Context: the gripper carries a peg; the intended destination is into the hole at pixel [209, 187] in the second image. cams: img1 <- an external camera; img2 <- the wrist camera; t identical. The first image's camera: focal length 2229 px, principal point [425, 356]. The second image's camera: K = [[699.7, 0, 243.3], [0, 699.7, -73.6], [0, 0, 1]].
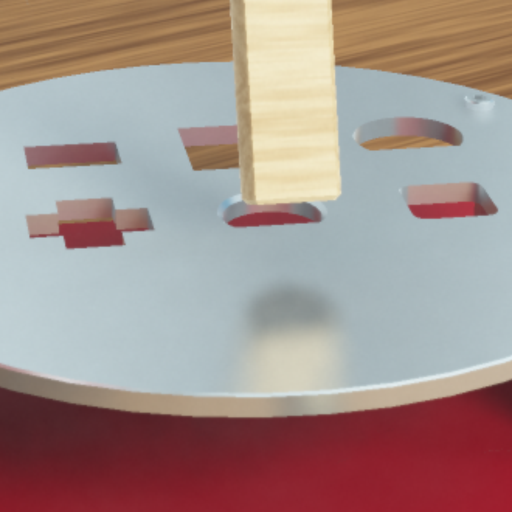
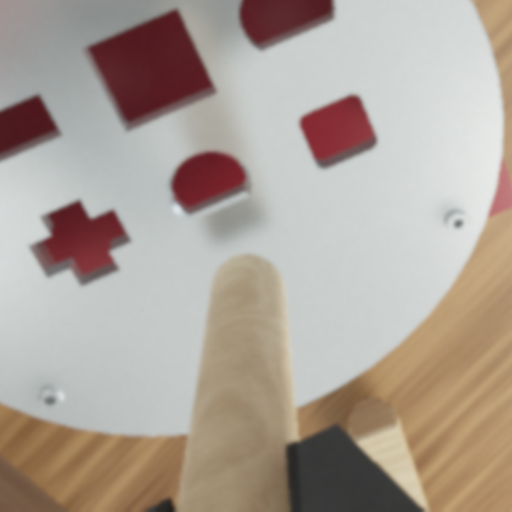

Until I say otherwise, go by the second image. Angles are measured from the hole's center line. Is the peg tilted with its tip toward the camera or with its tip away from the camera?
It's tilted 19° with its tip away from the camera.
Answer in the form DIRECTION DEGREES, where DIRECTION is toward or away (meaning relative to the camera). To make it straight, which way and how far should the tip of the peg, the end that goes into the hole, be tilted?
toward 19
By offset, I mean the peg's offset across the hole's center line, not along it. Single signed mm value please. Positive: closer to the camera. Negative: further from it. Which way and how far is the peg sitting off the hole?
-19.2
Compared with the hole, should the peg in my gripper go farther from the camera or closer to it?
It should go closer to the camera.
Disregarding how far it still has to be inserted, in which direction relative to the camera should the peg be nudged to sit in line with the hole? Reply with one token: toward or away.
toward
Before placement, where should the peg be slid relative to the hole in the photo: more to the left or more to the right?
It should be slid more to the left.
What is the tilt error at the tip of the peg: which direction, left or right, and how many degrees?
Right, 5°
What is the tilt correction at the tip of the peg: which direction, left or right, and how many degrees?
Left, 5°
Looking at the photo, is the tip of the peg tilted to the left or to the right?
To the right.
